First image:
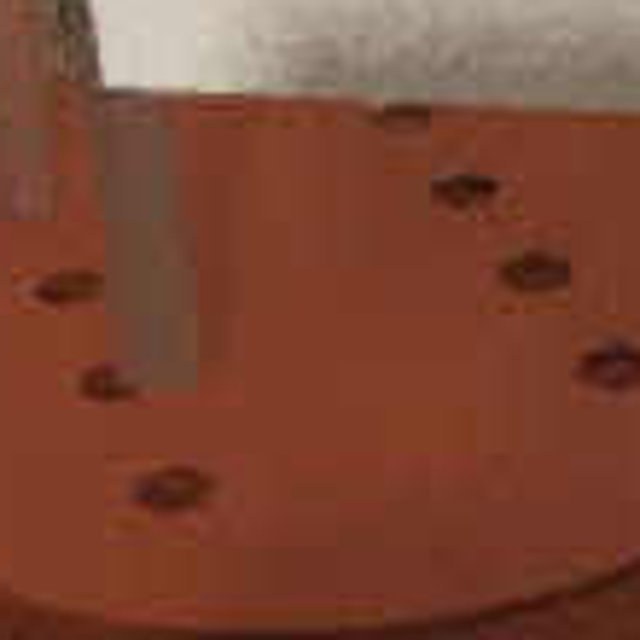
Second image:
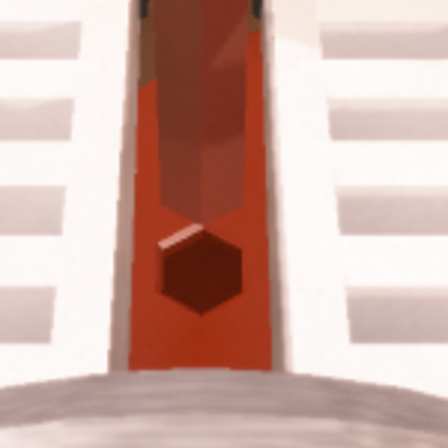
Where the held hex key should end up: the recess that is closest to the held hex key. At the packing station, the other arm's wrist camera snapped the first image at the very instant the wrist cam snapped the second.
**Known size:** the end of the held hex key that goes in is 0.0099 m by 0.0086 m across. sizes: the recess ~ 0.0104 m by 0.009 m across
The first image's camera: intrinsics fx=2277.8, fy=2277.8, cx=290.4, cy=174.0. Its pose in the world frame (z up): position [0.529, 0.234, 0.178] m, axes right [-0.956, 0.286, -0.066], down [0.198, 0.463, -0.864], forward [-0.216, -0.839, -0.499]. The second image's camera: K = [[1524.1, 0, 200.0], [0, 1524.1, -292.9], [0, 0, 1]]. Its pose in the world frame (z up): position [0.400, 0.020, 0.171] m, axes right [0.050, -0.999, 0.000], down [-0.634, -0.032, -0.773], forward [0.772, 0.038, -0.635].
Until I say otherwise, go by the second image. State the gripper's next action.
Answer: It's lined up and straight, so guide it straight in.
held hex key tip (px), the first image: (160,374)
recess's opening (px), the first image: (172,484)
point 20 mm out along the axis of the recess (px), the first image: (155,342)
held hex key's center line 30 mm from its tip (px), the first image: (133,143)
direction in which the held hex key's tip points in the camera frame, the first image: [0.07, 0.86, 0.50]
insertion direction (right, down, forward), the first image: [0.07, 0.86, 0.50]
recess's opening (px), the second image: (202,267)
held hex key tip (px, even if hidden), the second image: (201,187)
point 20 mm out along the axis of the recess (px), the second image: (202,163)
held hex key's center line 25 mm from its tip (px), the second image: (201,35)
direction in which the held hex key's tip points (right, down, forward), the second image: [0.00, 0.77, 0.63]
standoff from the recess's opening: 15.7 mm
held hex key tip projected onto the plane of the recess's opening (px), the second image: (201,267)
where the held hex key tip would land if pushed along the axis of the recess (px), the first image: (172,484)
